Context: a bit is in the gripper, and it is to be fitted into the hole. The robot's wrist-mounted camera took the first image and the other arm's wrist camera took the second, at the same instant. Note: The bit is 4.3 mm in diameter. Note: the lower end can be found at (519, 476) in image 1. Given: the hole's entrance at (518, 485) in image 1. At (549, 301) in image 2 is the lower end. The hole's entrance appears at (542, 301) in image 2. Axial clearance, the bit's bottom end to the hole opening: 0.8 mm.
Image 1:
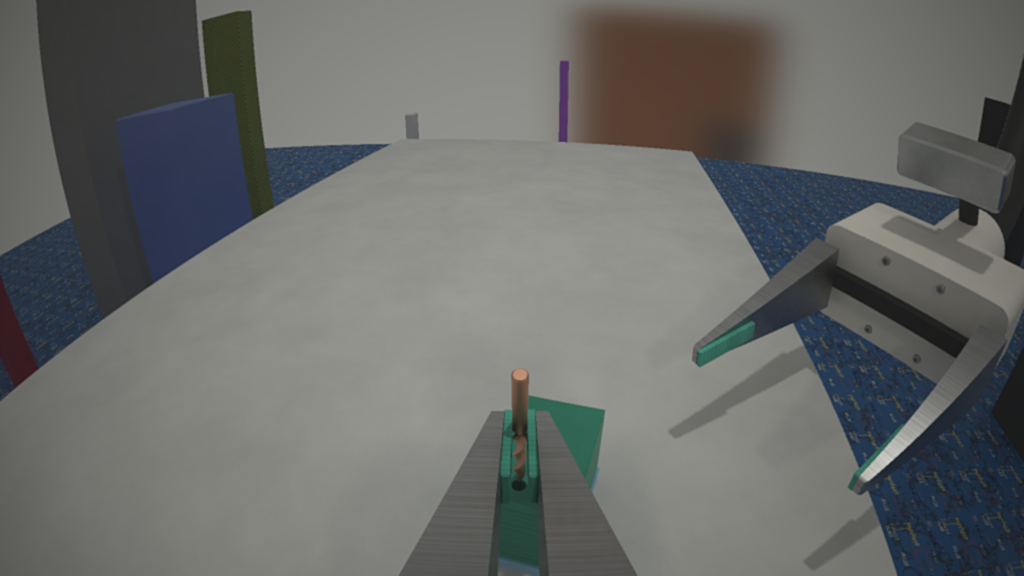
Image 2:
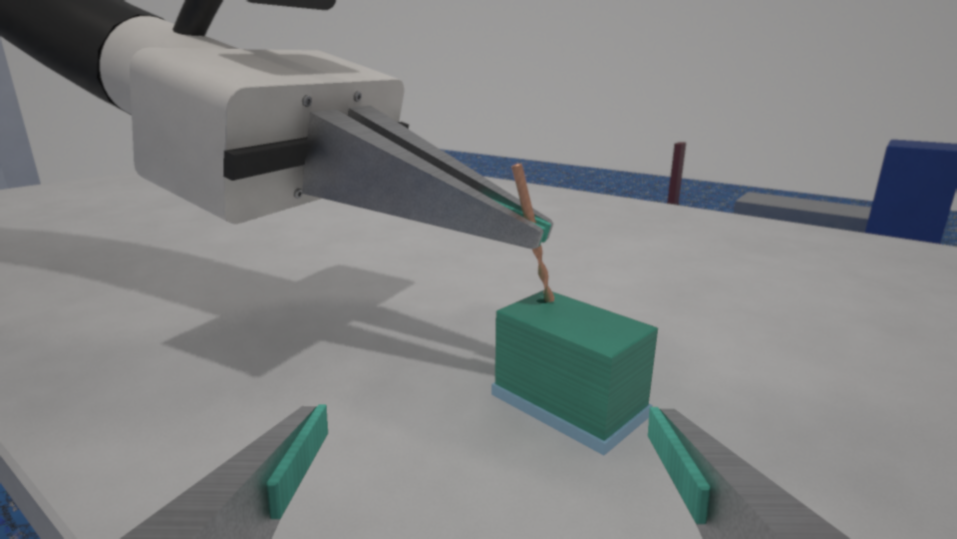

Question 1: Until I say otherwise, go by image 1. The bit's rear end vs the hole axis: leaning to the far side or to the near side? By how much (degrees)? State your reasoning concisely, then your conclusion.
If it were straight, the bit would be seen about 41° from end-on
It's seen about 25° from end-on
Its rear end leans 41 - 25 = 16° to the near side, so its lower end points to the far side
=> Near side, 16 degrees

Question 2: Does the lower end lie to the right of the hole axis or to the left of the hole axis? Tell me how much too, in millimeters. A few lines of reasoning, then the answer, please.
Lower end at (519, 476), hole at (518, 485)
Gap along the axis ≈ 0.8 mm
Pushed straight in, it lands at (519, 477)
Its miss has a component of 0.5 px right
Scale that way ≈ 3.02 px/mm
Offset = 0.5 / 3.02 = 0.2 mm
=> Right, 0.2 mm

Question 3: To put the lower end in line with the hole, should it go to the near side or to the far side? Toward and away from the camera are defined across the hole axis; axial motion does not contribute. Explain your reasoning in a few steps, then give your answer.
Image 1: lower end at (519, 476), hole at (518, 485)
Image 2: lower end at (549, 301), hole at (542, 301)
Let g be the gap along the axis, d the offset away from image 1's camera, and s the offset to the right in image 1
s ≈ 0.2 mm
In image 1 it looks 3.1 mm out along the axis: 0.65 g + 0.76 d = 3.1
In image 2 it looks 0.2 mm out along the axis: 0.92 g - 0.14 d - 0.38 s = 0.2
Solving: g = 0.8 mm, d = 3.4 mm
=> Near side
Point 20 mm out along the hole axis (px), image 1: (519, 443)
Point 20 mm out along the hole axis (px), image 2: (544, 256)
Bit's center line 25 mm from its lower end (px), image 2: (536, 244)
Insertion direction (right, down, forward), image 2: [0.00, 0.94, 0.35]
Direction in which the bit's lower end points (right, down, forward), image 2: [0.25, 0.94, 0.22]
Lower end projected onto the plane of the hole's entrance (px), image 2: (549, 302)

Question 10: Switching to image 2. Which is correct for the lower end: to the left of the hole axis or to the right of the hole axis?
Right

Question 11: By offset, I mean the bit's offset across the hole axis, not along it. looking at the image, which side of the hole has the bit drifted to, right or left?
right

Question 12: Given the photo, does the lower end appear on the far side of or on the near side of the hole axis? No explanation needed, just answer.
Near side

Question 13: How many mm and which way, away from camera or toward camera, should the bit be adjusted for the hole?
1.3 mm away from the camera.
